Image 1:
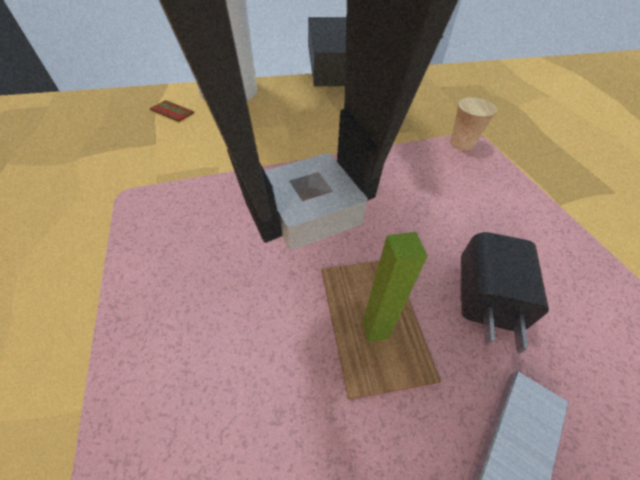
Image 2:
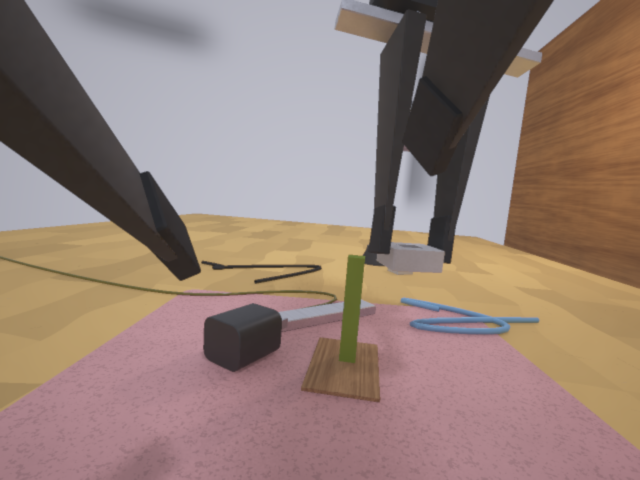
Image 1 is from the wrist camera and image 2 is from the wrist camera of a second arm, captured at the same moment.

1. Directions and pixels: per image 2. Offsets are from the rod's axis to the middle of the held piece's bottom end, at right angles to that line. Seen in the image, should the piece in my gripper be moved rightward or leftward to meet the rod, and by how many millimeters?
Leftward, 28 mm
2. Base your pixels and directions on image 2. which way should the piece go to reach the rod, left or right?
left
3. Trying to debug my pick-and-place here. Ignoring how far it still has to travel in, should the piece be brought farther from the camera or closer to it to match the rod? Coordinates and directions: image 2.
Farther
